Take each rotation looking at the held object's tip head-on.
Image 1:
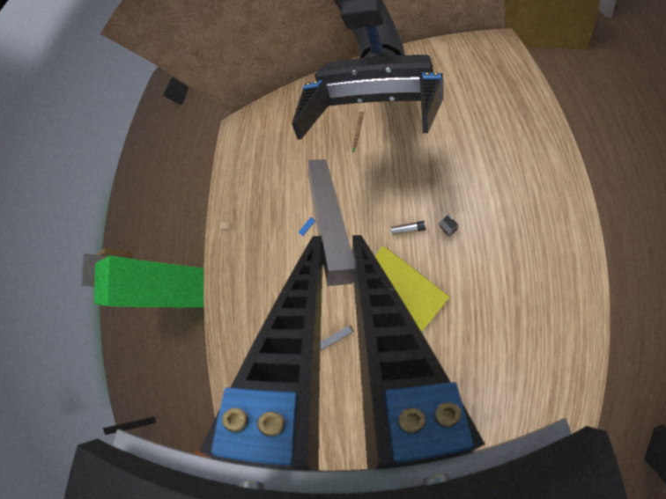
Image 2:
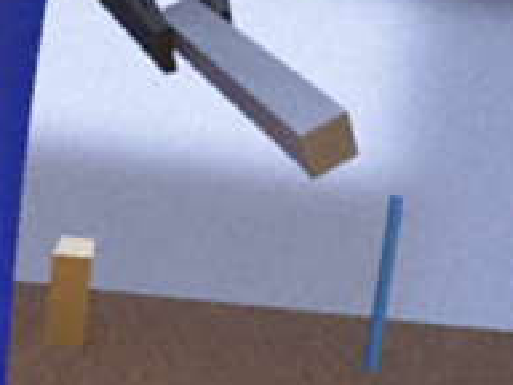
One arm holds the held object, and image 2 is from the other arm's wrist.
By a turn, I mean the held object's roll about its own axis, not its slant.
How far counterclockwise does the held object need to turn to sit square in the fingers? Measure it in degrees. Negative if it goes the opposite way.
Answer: -6
